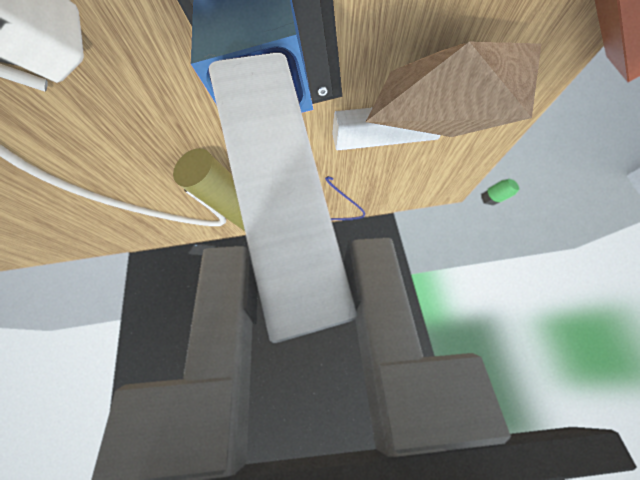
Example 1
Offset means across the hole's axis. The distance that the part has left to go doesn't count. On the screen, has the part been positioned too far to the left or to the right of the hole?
It has been positioned too far to the left.

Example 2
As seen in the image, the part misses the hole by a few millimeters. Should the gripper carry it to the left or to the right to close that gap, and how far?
To the right, 2.3 mm

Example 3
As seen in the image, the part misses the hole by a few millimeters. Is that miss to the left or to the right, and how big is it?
To the left, 2.3 mm

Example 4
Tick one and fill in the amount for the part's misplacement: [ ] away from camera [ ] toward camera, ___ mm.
Toward camera, 7.9 mm

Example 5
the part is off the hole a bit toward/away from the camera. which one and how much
toward, 7.9 mm

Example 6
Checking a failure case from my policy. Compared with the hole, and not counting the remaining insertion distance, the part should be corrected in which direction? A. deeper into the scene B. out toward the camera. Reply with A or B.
A

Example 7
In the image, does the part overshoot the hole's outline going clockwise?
Yes.

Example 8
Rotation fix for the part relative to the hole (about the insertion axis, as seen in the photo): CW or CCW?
CCW

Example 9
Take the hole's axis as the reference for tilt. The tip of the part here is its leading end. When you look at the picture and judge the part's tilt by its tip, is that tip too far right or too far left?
The tip is too far left.

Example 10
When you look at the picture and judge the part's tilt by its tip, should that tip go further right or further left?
The tip should go further right.

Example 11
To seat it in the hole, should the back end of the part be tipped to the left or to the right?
left

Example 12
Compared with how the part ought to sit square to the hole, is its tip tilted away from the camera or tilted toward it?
Toward it

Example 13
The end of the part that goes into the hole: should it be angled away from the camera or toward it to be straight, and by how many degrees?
Away from the camera, 12°
